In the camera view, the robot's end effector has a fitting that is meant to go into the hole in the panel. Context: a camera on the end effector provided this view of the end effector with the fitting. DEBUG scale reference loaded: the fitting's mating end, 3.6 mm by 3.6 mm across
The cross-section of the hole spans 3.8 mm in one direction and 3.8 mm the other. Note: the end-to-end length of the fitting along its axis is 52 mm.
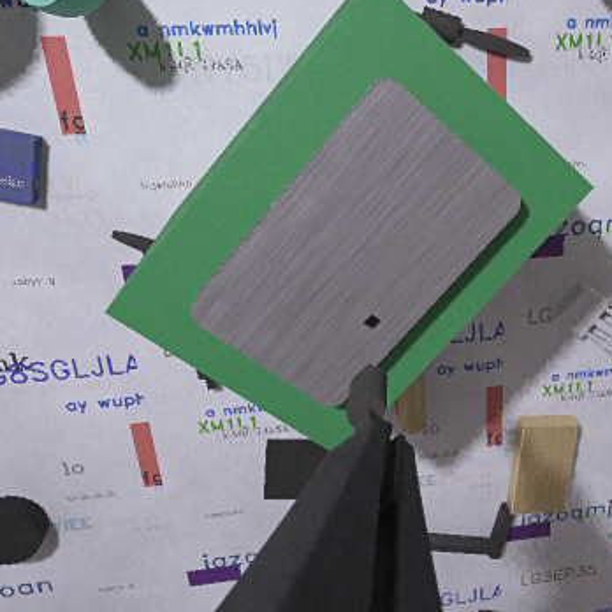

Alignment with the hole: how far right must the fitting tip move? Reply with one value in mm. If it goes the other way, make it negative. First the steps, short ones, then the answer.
Tip at (369, 371), hole at (372, 322)
Gap along the axis ≈ 24.0 mm
Pushed straight in, it lands at (364, 331)
Its miss has a component of 8.9 px left
Scale that way ≈ 3.5 px/mm
Offset = 8.9 / 3.5 = 2.5 mm
Answer: 2.5
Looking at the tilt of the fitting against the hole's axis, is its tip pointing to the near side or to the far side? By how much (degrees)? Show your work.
If it were straight, the fitting would be seen about 29° from end-on
It's seen about 27° from end-on
Its tail end leans 29 - 27 = 2° to the near side, so its tip points to the far side
Answer: Far side, 2°
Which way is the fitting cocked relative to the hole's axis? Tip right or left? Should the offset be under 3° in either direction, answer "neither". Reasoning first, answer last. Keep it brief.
Tip at (369, 371)
20 mm back along its center line: (366, 411)
If it were straight, that would be at (374, 413)
The difference has a component of 7.7 px left
At about 4.36 px/mm, that's 7.7 / 4.36 = 1.8 mm
Its tail end leans asin(1.8 / 20) = 5° that way, so its tip points right
Answer: Right
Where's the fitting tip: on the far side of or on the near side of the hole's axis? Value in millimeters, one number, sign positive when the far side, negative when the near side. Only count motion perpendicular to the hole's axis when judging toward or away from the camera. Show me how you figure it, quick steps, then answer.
Tip at (369, 371), hole at (372, 322)
Gap along the axis ≈ 24.0 mm
Pushed straight in, it lands at (364, 331)
Its miss has a component of 8.0 px to the far side
Scale that way ≈ 3.13 px/mm
Offset = 8.0 / 3.13 = 2.6 mm
Answer: 2.6
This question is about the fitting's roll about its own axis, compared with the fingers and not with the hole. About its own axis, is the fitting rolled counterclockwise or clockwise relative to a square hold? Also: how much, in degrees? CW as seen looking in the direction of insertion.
Unclear from this view: probably between 14° clockwise and 23° counterclockwise. I'd look again from closer, or from another side.
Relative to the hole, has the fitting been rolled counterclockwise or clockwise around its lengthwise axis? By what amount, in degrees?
Can't tell exactly from this view: somewhere between 29° clockwise and 8° counterclockwise. I'd look again from closer, or from another side.
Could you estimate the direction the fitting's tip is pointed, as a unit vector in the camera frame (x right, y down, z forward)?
[-0.09, -0.35, 0.93]
